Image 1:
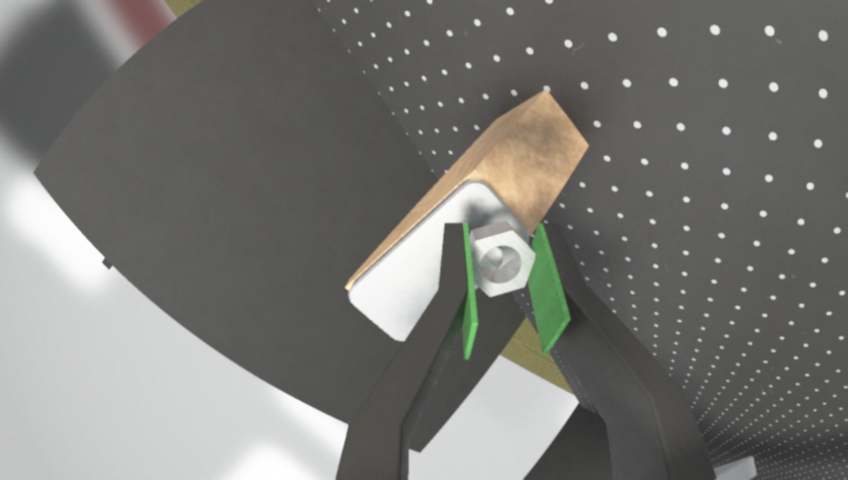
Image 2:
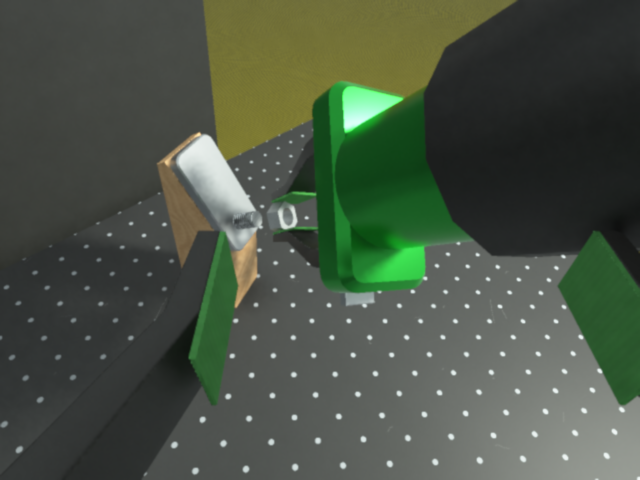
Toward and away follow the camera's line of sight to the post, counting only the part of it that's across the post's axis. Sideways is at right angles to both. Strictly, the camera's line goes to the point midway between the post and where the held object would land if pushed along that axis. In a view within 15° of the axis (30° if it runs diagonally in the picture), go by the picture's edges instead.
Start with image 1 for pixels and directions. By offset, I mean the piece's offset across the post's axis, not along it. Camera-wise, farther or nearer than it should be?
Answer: Nearer
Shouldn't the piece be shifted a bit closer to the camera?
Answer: No
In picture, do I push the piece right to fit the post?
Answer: No
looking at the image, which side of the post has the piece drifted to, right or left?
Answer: right
